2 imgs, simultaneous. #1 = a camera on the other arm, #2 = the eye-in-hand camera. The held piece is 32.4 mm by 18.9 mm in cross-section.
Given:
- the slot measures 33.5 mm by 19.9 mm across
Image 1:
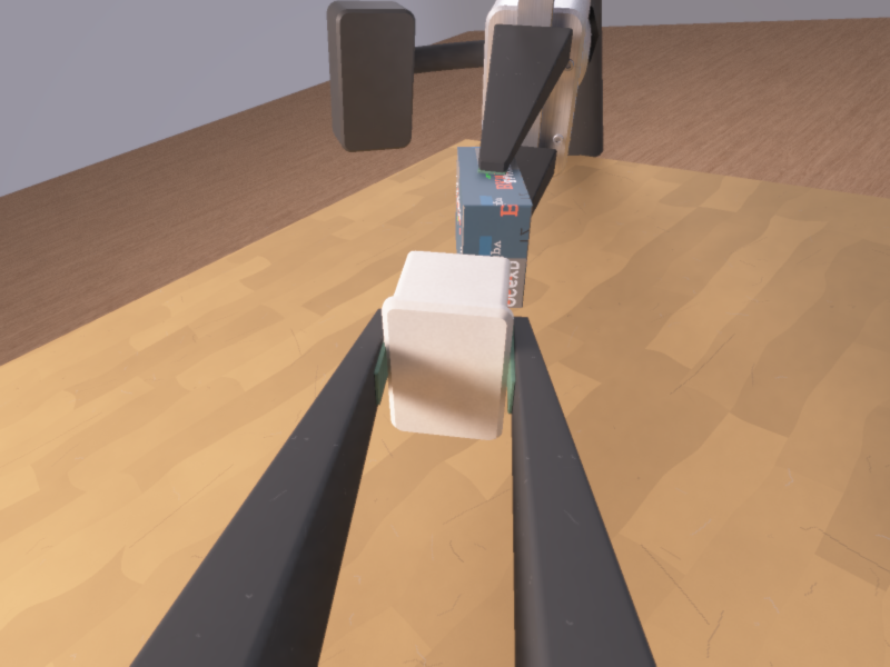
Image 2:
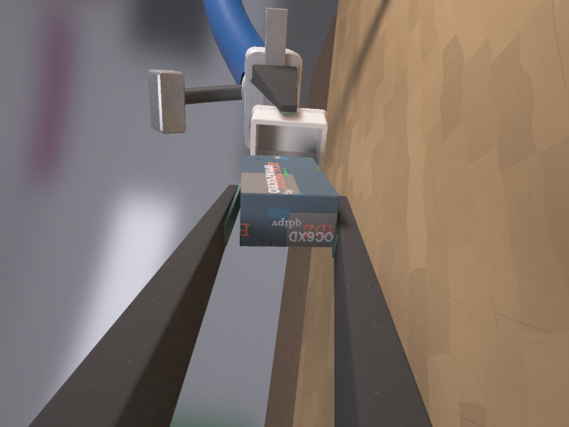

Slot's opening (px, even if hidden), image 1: (457, 316)
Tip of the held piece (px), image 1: (494, 259)
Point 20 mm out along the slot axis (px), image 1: (466, 274)
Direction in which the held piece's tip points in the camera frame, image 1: [0.01, 0.55, -0.83]
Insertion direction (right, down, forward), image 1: [-0.13, 0.63, -0.76]
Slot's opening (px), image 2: (288, 145)
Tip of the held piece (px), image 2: (276, 175)
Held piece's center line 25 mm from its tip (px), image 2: (281, 192)
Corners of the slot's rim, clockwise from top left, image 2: (256, 124), (322, 128), (318, 165), (255, 161)
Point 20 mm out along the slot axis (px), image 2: (287, 159)
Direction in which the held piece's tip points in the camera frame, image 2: [-0.09, -0.37, 0.93]
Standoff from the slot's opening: 21.9 mm
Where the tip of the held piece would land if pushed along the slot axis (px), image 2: (278, 159)
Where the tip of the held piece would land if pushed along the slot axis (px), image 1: (488, 305)
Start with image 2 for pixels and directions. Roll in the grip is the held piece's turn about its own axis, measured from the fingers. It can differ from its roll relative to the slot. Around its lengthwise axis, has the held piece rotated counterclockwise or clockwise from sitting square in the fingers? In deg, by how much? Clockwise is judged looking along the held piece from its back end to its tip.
1° counterclockwise
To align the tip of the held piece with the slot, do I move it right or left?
Right
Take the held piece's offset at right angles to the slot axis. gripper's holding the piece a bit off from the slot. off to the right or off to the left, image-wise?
to the left
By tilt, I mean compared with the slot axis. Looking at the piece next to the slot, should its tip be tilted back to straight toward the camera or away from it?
Its tip should be tilted back toward the camera.
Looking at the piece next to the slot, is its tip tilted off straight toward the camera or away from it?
Its tip is tilted off away from the camera.
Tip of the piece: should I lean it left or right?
Right.
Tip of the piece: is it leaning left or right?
Left.
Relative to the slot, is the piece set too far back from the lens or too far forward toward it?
Too far back from the lens, 7.9 mm.
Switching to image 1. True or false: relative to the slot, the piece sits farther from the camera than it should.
False
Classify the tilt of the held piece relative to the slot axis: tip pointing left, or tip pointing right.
Right
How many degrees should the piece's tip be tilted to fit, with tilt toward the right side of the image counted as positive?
-8°
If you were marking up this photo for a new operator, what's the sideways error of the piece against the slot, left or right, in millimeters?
Right, 7.4 mm
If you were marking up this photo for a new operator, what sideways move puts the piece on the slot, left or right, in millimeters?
Left, 7.4 mm
